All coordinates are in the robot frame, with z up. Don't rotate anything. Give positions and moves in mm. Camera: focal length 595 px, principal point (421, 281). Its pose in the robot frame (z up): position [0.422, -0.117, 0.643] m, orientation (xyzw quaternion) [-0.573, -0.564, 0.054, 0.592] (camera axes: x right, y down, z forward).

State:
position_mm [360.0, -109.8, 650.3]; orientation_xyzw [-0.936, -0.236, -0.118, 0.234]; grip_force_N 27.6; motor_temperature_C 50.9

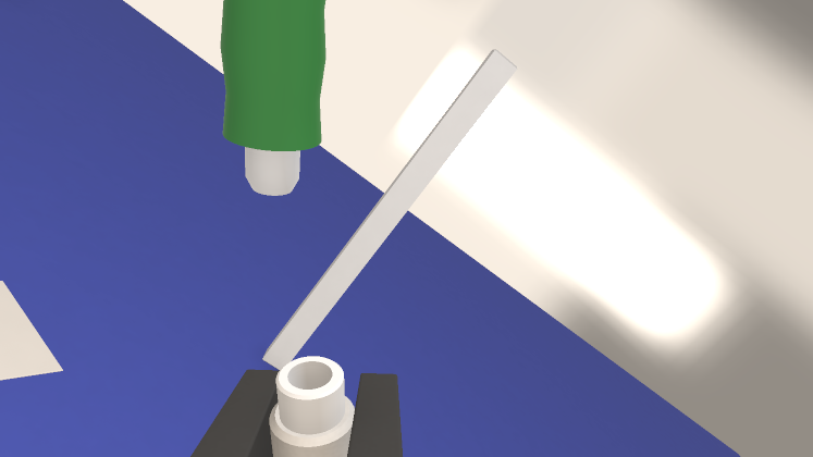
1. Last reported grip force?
27.6 N
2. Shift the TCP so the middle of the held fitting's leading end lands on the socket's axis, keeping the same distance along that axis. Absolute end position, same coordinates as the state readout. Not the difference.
[356.3, -106.7, 651.9]
